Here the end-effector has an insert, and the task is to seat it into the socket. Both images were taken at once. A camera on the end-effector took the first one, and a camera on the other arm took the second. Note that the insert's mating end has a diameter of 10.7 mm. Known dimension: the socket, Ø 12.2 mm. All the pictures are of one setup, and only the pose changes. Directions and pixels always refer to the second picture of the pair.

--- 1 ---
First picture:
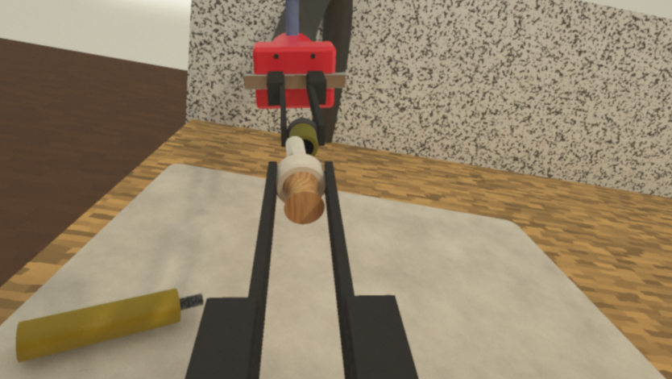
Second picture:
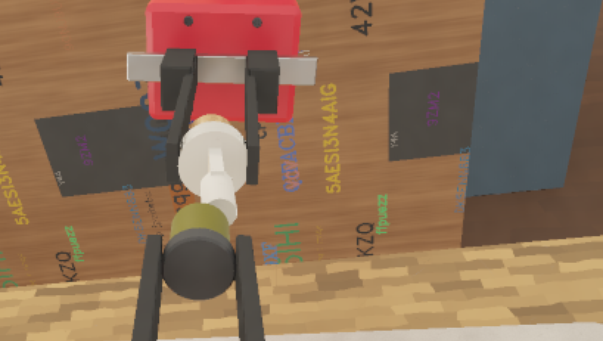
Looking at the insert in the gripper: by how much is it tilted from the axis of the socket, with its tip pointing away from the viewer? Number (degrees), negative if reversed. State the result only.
0
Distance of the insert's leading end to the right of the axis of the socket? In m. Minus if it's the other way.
0.0058
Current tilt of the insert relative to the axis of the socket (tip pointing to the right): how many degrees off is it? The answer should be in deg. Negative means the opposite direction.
3
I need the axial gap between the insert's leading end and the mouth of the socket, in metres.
0.0019

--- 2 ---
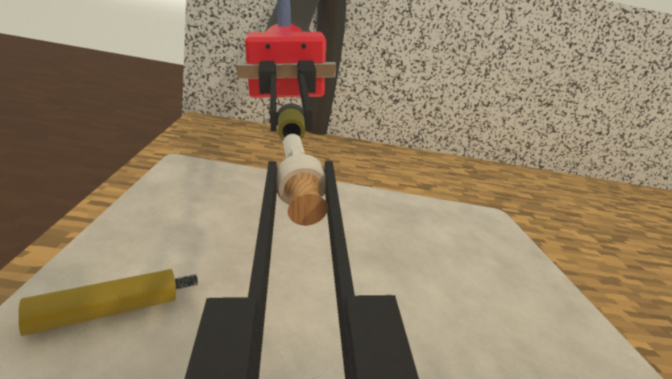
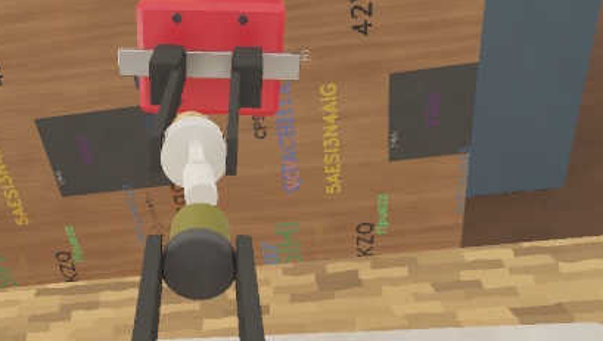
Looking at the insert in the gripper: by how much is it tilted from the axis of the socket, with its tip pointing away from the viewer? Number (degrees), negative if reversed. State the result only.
-2
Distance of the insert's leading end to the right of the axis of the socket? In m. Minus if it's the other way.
0.0000
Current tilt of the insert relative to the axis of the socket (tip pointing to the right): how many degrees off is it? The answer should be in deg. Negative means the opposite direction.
5
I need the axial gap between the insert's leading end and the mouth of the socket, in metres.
0.0174
